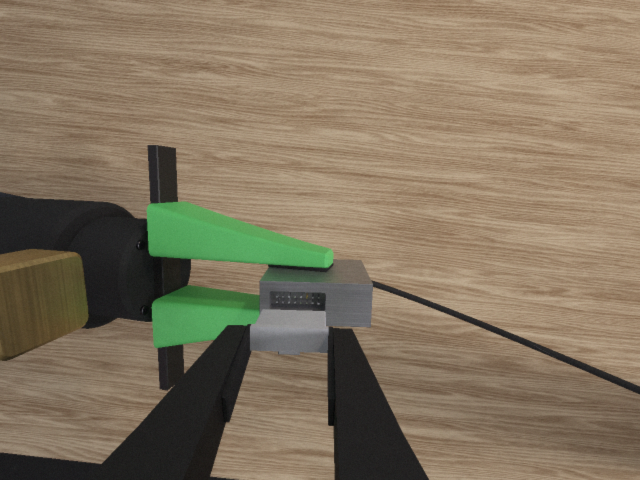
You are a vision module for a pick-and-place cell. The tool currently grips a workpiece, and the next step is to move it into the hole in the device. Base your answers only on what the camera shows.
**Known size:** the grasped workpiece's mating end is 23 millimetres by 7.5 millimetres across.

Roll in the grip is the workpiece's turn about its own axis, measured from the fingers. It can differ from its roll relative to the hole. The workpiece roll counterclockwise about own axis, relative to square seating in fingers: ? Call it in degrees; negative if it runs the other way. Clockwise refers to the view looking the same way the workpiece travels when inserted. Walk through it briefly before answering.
Across its leading end, its midline runs from (261, 318) to (325, 320)
Square in the fingers, that would run from (261, 318) to (325, 320)
So it's rolled about 0°
Final answer: 0
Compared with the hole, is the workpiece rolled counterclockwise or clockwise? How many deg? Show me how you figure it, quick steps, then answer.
Across its leading end, its midline runs from (261, 318) to (325, 320)
Matched to the hole, that would run from (261, 318) to (325, 320)
So it's rolled about 0°
Final answer: 0°
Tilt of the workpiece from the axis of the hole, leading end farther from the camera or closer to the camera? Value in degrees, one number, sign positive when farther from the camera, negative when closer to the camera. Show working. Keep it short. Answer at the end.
Leading end at (293, 319)
10 mm back along its center line: (290, 331)
If it were straight, that would be at (290, 331)
The difference has a component of 0.0 px closer to the camera
At about 2.84 px/mm, that's 0.0 / 2.84 = 0.0 mm
Its back end leans asin(0.0 / 10) = 0° that way
Final answer: 0
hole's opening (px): (297, 301)
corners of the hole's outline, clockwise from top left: (269, 291), (326, 292), (325, 311), (269, 309)
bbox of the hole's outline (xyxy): [269, 291, 326, 311]
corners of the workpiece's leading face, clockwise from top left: (261, 308), (325, 310), (325, 330), (261, 328)
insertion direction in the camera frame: [0.01, -0.16, 0.99]
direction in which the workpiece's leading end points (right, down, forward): [0.01, -0.16, 0.99]
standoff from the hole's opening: 19.7 mm
